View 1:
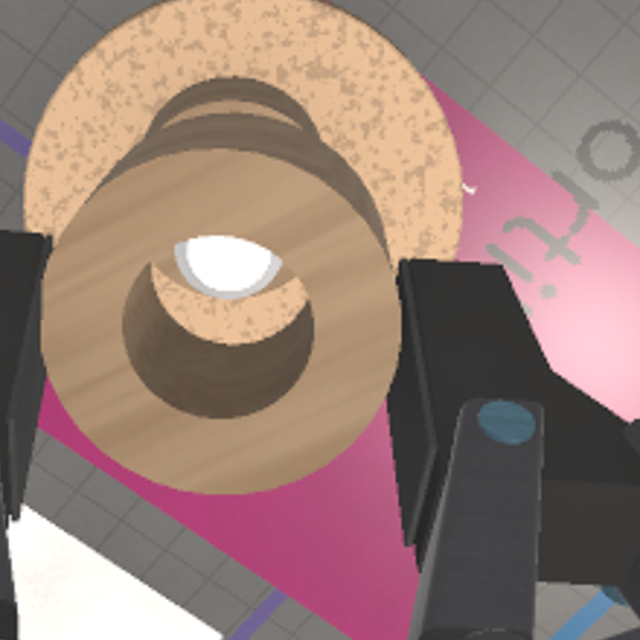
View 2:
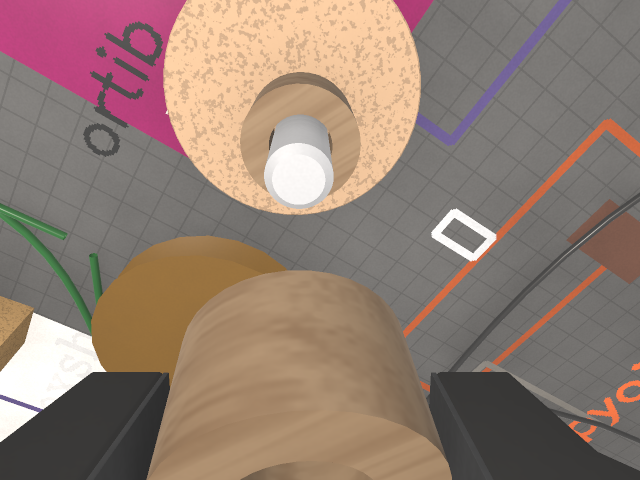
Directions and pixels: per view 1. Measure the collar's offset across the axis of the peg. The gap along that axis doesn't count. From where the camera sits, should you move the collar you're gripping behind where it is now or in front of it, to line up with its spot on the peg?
Behind
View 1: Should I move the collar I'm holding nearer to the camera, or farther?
I should move it farther.
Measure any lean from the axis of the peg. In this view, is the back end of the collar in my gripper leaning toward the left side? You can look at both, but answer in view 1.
Yes
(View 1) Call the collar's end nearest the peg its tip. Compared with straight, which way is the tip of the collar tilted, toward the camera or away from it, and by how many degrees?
Away from the camera, 3°
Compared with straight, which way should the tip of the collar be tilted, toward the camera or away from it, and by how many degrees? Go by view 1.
Toward the camera, 3°
